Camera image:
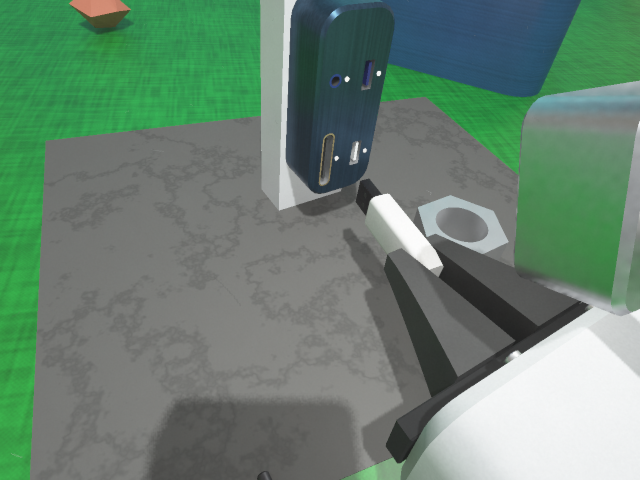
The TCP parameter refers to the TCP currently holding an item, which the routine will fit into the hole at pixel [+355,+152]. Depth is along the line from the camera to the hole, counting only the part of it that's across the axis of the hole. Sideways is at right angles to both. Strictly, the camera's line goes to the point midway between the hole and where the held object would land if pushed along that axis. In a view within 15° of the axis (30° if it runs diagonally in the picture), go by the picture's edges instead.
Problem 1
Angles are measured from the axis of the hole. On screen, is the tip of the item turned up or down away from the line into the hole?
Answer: up
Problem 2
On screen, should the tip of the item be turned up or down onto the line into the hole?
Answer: down
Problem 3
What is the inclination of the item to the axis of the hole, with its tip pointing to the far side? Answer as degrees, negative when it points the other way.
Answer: 1
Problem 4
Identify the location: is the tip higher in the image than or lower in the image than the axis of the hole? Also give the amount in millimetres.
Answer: 9.9 mm lower
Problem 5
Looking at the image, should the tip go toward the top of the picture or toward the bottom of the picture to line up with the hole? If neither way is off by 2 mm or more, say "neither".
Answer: up
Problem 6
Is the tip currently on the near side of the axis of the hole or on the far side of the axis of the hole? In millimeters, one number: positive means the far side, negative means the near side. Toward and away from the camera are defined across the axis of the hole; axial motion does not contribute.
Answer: -9.7
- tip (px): (362, 190)
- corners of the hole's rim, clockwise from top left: (352, 142), (361, 140), (357, 162), (349, 165)
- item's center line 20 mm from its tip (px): (386, 222)
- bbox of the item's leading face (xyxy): [355, 178, 369, 202]
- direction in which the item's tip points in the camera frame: [-0.43, -0.70, 0.58]
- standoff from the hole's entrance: 24.8 mm
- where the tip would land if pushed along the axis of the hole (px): (330, 159)
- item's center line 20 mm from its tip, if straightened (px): (391, 218)
